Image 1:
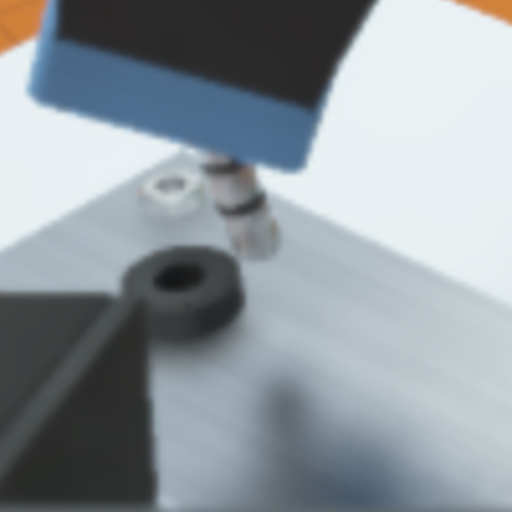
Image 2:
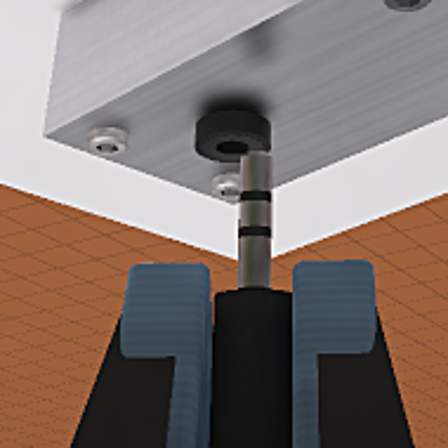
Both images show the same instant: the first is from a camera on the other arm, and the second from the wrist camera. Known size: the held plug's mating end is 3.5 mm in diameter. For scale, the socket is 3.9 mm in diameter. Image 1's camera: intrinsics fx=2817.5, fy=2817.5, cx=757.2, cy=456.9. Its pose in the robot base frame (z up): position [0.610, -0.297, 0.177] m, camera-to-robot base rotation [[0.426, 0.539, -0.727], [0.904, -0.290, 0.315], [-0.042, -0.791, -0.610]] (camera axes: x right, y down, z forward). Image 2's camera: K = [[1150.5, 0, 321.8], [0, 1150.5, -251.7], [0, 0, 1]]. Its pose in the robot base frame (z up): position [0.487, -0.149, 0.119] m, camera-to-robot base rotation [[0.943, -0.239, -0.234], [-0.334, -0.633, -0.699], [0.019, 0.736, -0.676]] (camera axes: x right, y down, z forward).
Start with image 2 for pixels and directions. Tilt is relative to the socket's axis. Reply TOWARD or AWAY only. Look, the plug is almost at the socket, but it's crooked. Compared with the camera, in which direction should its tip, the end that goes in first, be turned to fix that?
AWAY

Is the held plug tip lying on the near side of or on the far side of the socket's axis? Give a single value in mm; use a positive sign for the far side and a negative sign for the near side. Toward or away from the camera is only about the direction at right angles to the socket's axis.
-7

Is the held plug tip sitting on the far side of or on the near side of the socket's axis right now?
near side

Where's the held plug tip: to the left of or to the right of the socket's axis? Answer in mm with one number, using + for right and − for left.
3

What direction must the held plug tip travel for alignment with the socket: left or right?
left
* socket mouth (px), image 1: (180, 278)
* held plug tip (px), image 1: (261, 252)
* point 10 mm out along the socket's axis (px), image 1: (156, 160)
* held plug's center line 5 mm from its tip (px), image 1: (238, 194)
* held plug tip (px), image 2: (256, 153)
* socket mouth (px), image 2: (232, 147)
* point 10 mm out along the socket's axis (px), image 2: (229, 236)
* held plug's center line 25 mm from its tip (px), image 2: (252, 419)
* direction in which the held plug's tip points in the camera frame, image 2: [-0.01, -0.84, 0.54]
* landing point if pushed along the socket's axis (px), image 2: (257, 122)
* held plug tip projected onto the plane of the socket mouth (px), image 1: (268, 293)
